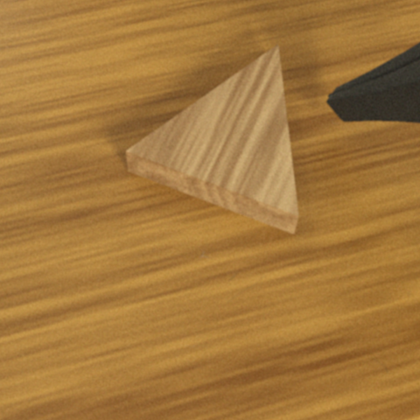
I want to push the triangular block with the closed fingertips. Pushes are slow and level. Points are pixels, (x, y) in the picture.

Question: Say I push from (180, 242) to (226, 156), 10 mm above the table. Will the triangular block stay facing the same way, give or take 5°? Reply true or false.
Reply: true
